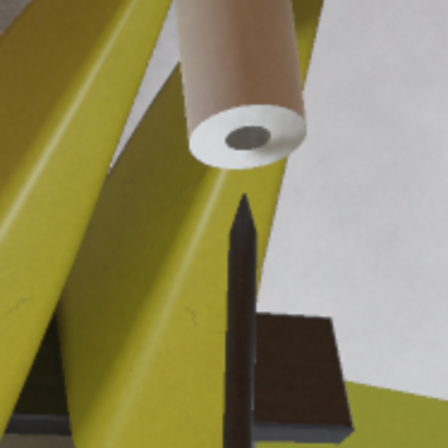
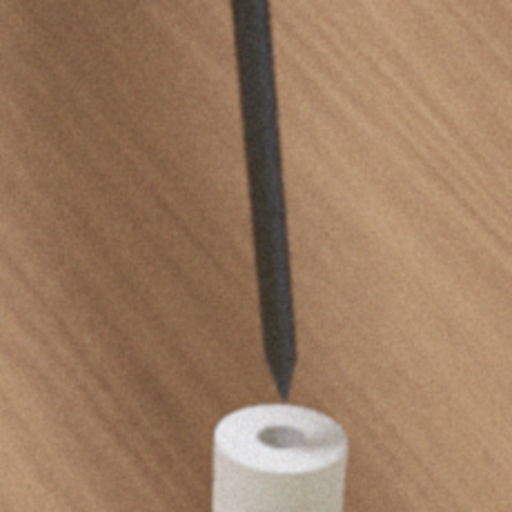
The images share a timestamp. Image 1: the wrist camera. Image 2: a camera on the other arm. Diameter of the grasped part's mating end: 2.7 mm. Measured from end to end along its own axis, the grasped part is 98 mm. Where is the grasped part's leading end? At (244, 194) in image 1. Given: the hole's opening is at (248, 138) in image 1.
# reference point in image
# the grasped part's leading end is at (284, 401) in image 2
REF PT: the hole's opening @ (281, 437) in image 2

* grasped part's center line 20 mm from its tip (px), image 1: (238, 396)
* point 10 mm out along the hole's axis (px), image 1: (259, 238)
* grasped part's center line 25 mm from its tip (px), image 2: (258, 100)
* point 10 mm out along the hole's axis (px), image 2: (287, 329)
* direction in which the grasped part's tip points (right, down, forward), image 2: [0.11, 0.88, 0.47]
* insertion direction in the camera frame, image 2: [-0.02, 0.90, 0.43]
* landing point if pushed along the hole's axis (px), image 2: (281, 449)
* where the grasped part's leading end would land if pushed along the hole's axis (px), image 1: (239, 149)
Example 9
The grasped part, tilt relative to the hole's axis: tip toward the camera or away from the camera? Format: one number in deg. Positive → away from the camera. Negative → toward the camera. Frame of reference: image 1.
1
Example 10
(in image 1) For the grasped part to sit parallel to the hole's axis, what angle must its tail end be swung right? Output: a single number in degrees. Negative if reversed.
7
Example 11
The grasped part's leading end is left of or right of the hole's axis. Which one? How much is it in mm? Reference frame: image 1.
left, 1 mm
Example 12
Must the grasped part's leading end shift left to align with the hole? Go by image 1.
no
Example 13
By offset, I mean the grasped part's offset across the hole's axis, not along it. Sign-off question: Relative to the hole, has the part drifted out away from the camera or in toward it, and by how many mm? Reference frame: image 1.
Out away from the camera, 2 mm
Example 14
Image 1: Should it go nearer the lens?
Yes
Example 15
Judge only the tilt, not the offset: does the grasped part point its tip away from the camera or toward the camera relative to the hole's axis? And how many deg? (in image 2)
away, 3°
